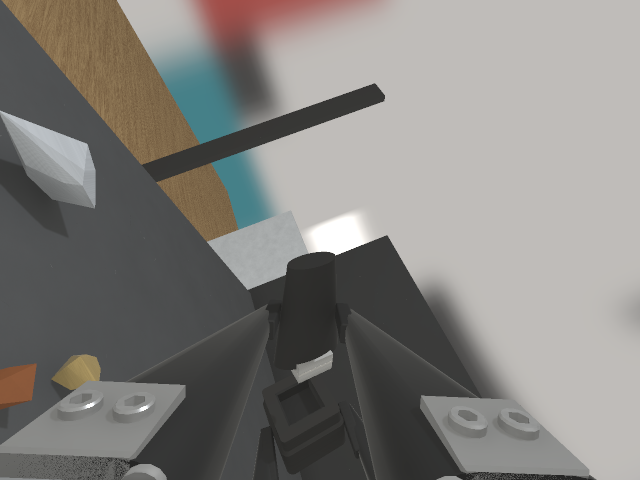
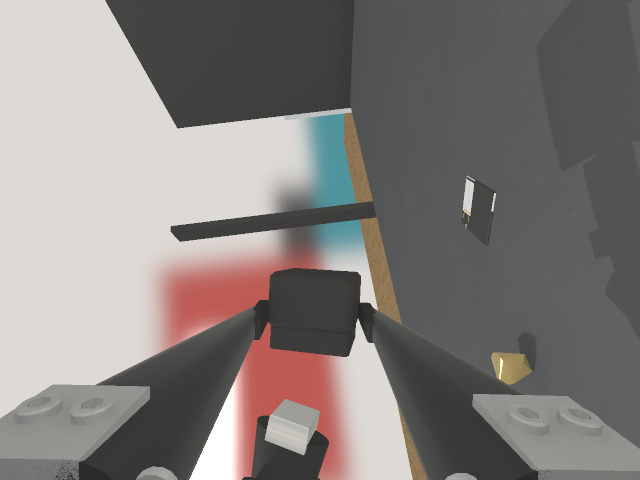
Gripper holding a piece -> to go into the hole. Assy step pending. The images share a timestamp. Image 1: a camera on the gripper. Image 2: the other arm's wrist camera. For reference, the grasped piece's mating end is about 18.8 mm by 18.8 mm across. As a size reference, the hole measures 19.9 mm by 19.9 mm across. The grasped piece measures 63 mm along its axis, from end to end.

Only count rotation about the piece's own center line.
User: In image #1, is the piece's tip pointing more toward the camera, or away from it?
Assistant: Away
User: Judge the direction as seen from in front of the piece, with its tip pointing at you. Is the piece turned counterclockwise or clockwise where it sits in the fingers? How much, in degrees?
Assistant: Clockwise, 31 deg
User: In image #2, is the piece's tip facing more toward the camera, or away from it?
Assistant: Toward
